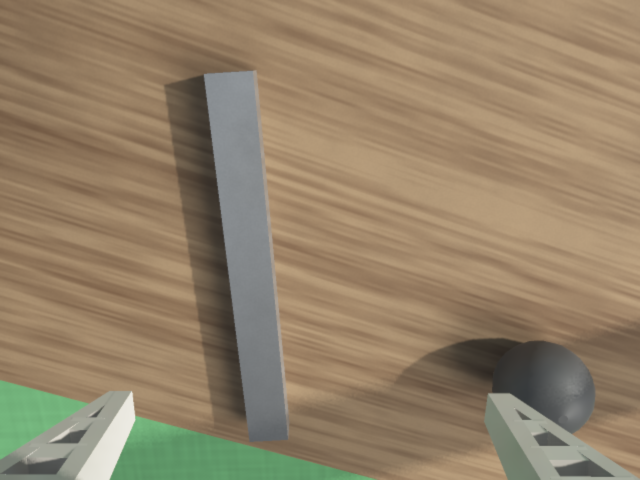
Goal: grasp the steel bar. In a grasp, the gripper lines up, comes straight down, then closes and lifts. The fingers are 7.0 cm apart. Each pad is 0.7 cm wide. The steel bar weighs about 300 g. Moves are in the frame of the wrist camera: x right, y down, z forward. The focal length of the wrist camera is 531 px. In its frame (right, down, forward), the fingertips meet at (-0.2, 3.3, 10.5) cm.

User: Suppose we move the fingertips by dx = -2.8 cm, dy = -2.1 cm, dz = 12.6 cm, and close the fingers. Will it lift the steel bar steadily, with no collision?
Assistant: Yes

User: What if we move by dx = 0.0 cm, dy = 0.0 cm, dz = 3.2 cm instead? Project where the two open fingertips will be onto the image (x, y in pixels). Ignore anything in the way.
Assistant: (176, 367) and (447, 369)
